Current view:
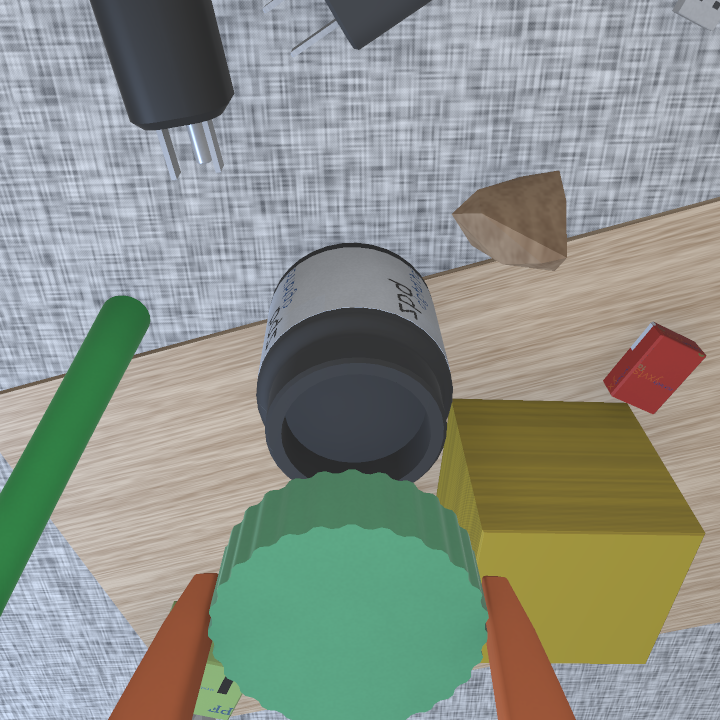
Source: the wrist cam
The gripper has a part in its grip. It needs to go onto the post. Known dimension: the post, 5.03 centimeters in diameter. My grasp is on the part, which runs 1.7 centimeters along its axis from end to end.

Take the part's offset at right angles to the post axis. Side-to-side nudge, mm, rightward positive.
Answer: 2.7 mm

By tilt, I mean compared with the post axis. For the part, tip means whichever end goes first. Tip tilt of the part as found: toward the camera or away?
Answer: As found, the tip is tilted 7° away from the camera.

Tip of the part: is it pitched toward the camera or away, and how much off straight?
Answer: Away, 7°

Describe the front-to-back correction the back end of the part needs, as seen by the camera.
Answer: Leaning away from the camera

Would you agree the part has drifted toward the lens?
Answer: No
